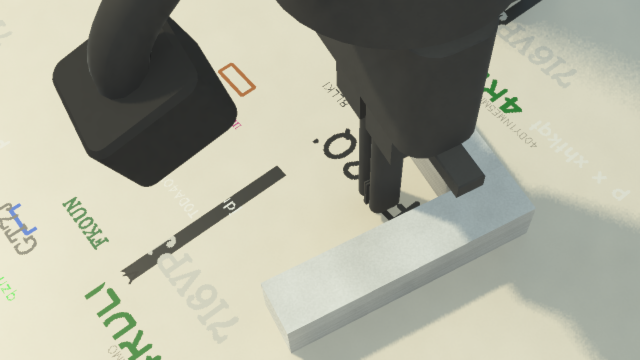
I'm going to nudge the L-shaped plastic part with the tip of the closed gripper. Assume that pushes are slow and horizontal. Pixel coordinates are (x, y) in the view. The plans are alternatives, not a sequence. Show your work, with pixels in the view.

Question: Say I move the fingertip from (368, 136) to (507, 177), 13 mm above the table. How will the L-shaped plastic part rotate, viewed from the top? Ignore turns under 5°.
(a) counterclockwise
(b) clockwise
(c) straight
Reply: Center of mass: (413, 210)
Looking along the push, its line passes 25 mm left of the center of mass.
Pushing on the left turns it clockwise.
Answer: b

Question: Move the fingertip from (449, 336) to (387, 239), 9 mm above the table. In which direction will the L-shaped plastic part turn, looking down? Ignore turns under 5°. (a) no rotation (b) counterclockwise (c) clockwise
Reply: Center of mass: (413, 210)
Looking along the push, its line passes 15 mm left of the center of mass.
Pushing on the left turns it clockwise.
Answer: c
